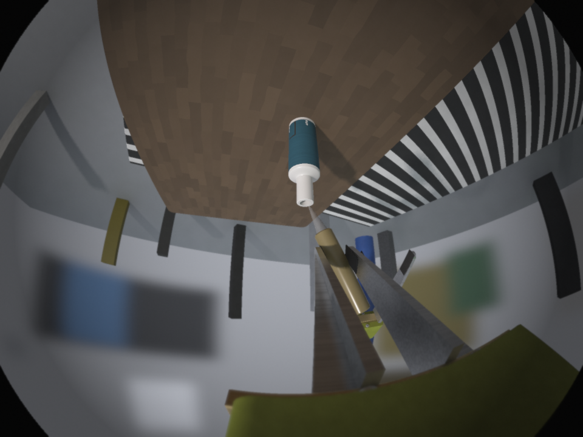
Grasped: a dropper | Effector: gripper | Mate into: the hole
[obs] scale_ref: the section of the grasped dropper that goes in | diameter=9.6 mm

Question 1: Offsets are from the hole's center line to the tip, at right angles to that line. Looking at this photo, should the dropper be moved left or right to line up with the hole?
It should be moved left.
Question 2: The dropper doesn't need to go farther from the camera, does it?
Yes, it does.
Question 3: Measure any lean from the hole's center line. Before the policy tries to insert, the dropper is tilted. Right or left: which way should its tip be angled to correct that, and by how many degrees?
Right, 24 degrees
